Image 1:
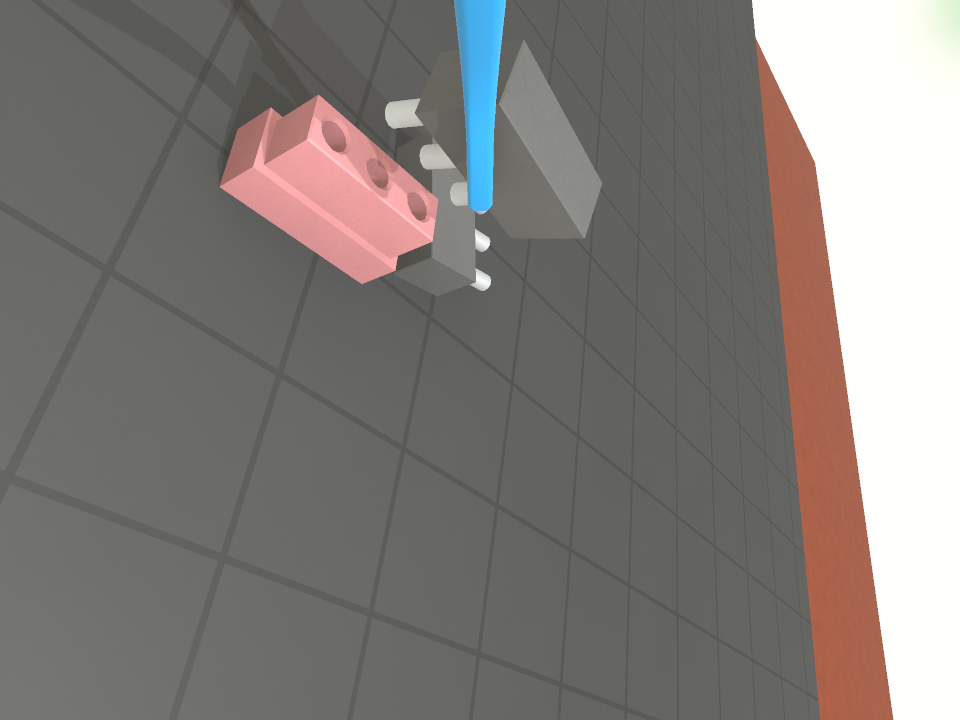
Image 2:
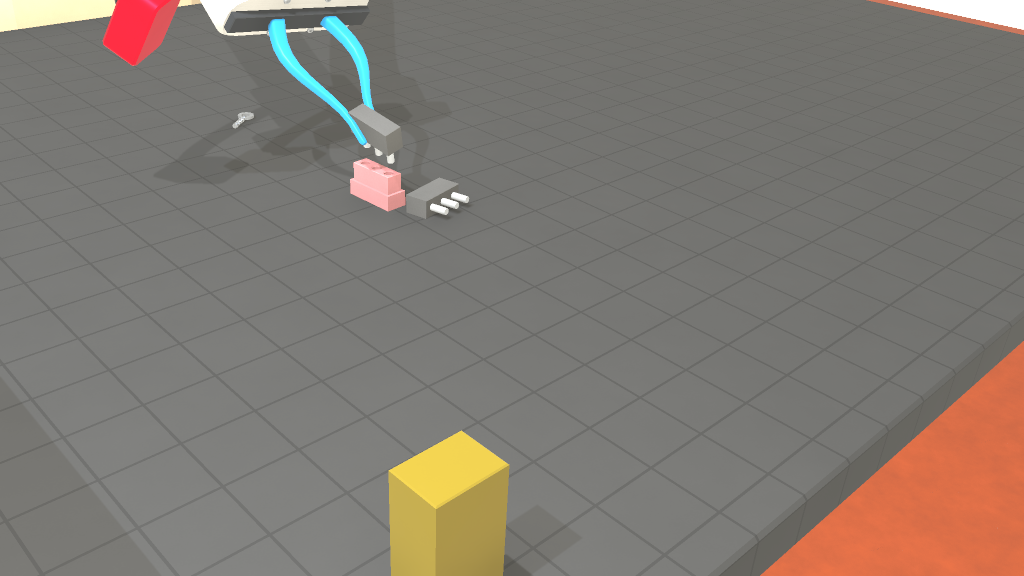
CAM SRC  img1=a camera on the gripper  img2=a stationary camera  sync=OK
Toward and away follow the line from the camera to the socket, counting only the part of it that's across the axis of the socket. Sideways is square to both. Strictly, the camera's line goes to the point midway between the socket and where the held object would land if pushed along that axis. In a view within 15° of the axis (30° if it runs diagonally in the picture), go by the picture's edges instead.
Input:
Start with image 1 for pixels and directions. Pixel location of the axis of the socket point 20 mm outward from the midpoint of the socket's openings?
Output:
[456, 132]
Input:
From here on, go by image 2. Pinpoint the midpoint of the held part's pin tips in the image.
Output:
[379, 153]
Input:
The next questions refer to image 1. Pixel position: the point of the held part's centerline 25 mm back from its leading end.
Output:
[538, 149]
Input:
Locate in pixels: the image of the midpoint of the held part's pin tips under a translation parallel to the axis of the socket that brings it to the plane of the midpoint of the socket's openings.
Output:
[387, 176]
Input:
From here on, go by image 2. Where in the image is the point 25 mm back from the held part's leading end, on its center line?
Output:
[374, 124]
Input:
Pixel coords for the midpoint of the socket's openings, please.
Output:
[376, 167]
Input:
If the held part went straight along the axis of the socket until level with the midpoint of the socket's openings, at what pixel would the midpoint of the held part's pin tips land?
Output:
[379, 168]
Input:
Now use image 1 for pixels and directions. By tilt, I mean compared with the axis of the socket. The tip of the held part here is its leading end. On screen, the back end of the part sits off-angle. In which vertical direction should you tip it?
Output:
Up
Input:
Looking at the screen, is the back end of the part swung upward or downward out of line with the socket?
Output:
downward
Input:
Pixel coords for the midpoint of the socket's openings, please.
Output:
[380, 171]
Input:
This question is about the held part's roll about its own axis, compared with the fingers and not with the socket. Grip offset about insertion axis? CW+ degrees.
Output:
-2.3°
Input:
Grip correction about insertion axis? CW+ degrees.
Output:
+2.3°
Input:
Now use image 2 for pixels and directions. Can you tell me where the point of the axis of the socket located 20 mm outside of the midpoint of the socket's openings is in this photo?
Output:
[376, 139]
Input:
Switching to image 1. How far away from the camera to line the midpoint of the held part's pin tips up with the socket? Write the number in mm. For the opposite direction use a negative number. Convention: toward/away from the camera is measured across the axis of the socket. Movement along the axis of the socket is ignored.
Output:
-2
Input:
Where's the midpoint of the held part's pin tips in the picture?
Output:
[427, 157]
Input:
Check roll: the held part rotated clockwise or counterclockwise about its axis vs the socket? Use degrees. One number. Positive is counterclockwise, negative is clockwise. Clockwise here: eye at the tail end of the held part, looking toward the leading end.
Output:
-0.3
